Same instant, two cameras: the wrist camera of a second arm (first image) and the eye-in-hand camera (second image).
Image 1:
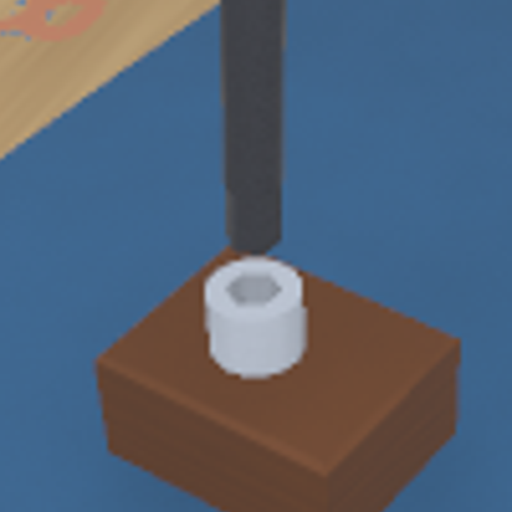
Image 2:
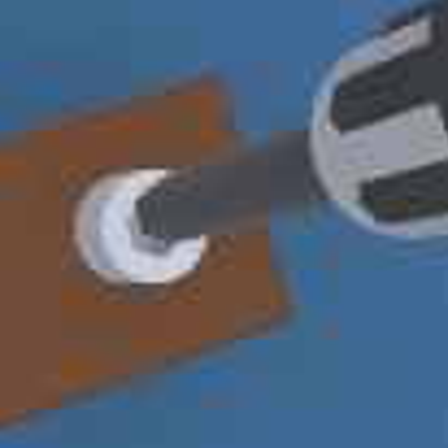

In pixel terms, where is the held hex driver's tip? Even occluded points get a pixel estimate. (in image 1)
[253, 238]
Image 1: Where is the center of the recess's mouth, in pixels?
[253, 289]
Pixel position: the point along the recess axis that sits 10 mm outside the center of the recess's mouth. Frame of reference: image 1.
[248, 225]
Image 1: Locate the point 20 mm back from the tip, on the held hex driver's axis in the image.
[252, 114]
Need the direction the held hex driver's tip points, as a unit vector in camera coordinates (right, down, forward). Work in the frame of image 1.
[0.02, 0.52, 0.86]
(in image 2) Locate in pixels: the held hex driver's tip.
[165, 211]
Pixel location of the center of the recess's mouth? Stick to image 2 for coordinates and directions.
[155, 226]
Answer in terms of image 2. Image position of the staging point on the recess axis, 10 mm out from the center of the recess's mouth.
[189, 223]
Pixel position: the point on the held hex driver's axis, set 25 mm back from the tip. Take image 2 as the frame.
[221, 194]
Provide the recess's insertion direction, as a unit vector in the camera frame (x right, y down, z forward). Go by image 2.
[-0.42, 0.12, 0.90]
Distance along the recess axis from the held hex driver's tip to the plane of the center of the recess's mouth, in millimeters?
10.3 mm
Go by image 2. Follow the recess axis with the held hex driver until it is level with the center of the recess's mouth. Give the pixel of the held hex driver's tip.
[132, 214]
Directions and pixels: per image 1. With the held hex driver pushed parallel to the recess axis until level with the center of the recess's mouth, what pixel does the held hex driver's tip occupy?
[257, 304]
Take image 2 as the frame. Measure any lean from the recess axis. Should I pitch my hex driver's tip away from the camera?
No.
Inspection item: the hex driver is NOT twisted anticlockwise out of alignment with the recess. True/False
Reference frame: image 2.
True
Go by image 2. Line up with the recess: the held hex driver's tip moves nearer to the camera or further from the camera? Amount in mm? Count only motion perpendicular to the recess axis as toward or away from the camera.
2.6 mm further
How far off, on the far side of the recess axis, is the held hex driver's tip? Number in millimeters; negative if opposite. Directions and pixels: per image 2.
-2.6
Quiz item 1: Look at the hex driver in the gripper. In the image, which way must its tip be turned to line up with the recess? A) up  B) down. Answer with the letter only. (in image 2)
A
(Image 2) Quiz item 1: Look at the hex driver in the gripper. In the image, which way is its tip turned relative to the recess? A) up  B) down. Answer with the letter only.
B
